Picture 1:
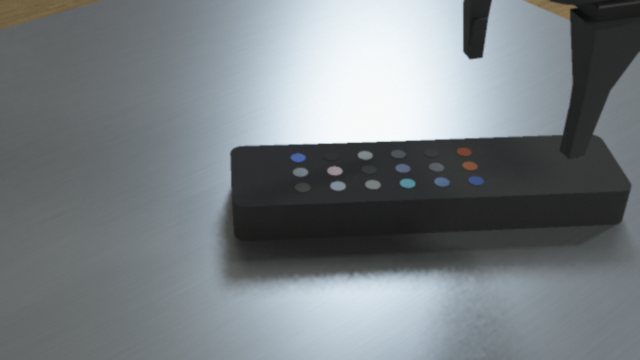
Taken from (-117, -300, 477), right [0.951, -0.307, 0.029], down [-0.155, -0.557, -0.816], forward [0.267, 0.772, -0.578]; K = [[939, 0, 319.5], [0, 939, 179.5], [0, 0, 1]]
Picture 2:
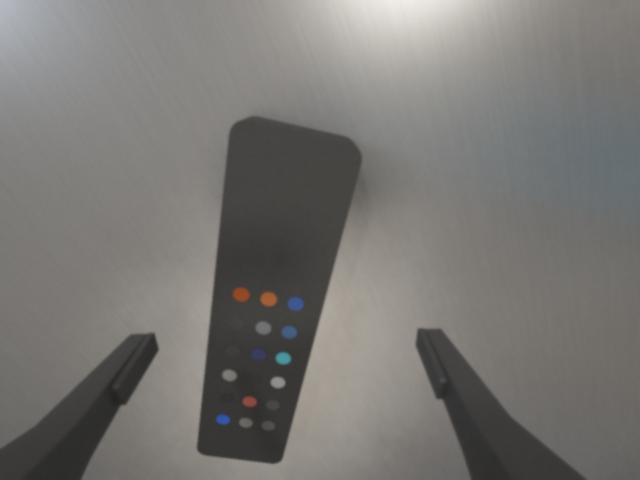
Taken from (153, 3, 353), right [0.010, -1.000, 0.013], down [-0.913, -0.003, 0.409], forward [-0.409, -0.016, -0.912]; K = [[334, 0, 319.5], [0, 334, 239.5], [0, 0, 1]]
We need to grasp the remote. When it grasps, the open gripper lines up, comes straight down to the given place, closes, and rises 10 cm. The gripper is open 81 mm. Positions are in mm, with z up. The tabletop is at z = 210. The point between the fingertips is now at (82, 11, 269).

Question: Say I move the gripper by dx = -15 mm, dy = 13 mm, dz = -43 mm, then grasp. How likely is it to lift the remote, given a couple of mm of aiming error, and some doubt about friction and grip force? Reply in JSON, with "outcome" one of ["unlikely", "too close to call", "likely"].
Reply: {"outcome": "likely"}

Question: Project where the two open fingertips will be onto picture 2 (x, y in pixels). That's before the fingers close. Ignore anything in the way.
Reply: (176, 301) and (356, 298)

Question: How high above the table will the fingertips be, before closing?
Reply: 16 mm
